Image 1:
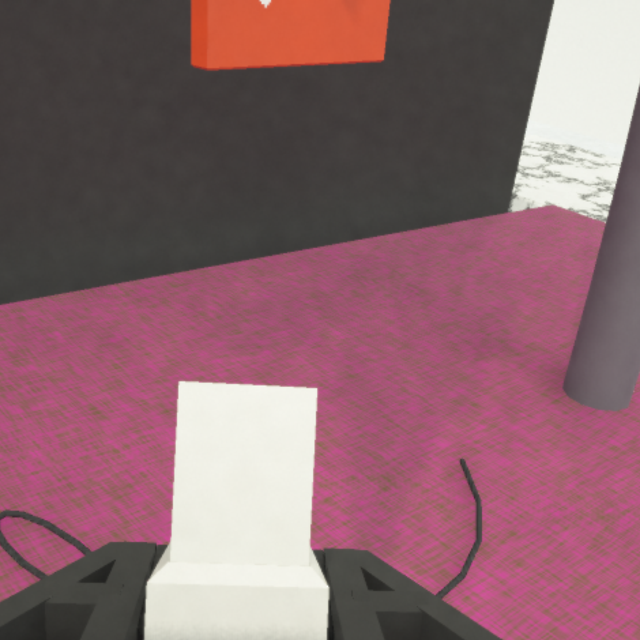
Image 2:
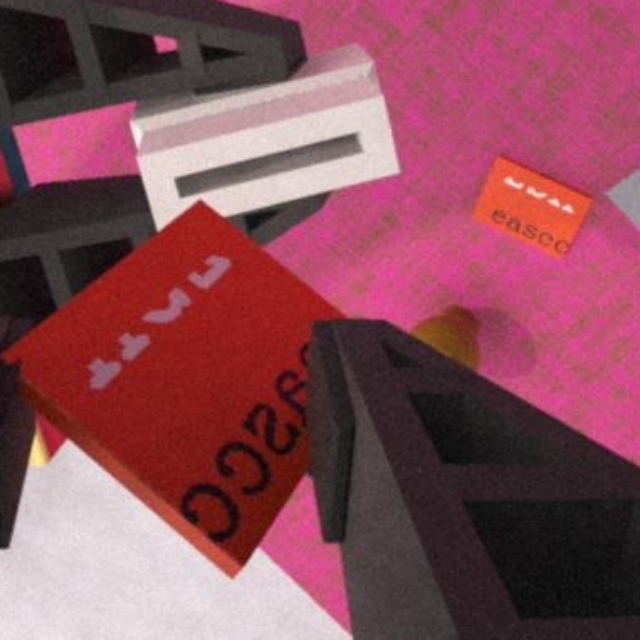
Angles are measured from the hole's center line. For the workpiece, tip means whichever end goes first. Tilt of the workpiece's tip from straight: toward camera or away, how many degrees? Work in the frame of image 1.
Away, 29.2°
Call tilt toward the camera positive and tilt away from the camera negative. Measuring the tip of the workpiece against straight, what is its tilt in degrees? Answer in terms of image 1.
-29.2°
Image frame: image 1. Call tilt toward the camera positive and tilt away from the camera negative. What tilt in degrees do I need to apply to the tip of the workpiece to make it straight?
+29.2°
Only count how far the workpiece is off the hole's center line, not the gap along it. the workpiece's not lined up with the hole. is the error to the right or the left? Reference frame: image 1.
to the right
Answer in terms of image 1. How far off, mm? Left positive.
-3.1 mm
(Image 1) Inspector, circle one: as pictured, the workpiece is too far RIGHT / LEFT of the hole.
Right
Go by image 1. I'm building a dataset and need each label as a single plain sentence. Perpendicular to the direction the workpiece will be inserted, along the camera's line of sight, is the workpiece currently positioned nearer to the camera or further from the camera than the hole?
It is positioned nearer to the camera.
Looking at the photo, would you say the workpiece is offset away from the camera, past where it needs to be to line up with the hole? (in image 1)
No
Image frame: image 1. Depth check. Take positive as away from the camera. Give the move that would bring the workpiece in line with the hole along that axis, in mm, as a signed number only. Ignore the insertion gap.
+0.7
